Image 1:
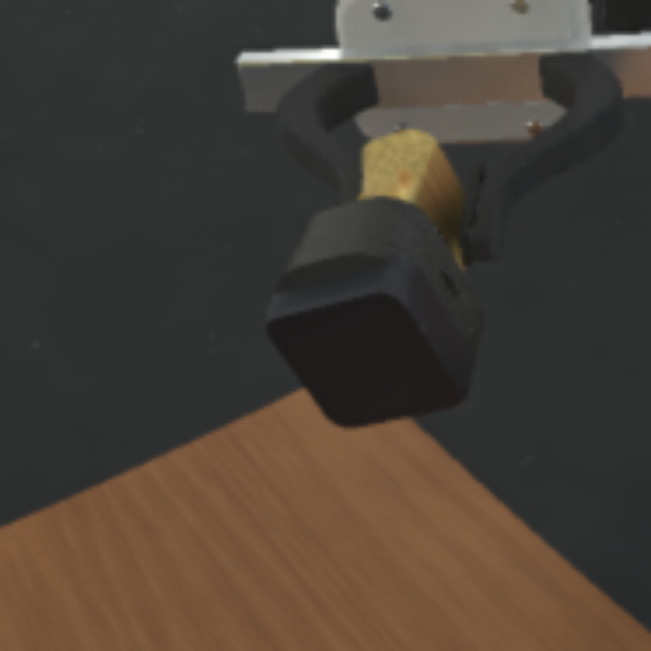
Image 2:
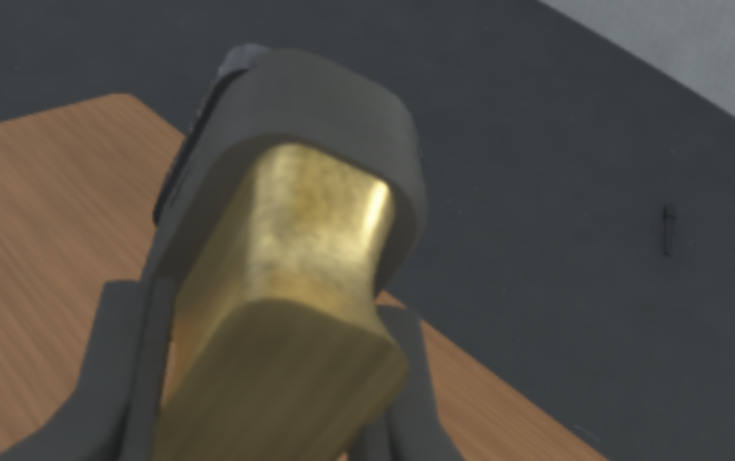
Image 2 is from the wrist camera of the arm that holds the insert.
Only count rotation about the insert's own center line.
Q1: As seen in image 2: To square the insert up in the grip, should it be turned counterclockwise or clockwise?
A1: Counterclockwise
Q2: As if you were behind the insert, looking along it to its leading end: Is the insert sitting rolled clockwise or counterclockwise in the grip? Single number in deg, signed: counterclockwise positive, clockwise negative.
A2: -19
